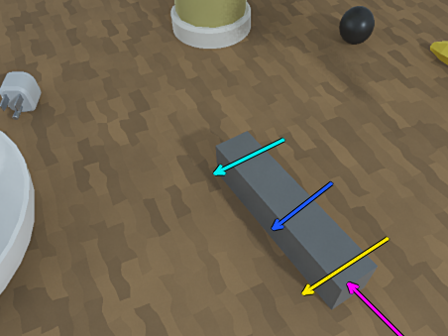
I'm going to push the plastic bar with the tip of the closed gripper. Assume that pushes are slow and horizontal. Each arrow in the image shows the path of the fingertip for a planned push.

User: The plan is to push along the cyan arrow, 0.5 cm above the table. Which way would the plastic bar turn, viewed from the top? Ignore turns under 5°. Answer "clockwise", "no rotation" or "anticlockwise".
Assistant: anticlockwise
